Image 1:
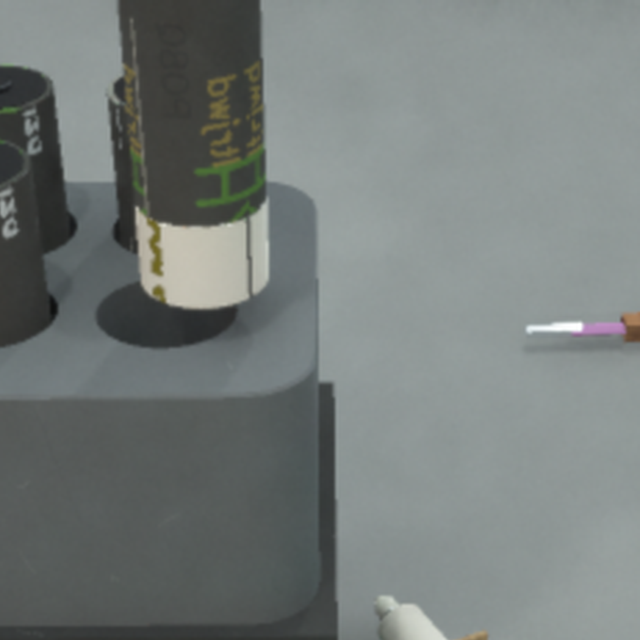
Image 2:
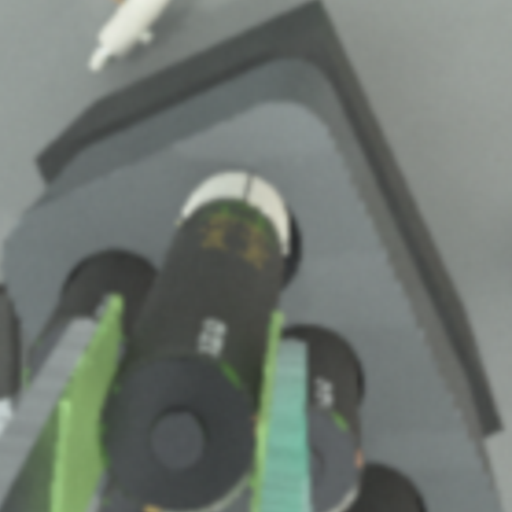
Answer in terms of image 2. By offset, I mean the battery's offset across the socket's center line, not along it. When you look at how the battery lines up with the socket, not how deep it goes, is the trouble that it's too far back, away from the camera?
No
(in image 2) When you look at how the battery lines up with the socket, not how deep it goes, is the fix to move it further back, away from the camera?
Yes
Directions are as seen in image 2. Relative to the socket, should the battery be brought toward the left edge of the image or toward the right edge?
It should be brought toward the right edge.
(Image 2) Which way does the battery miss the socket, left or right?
left
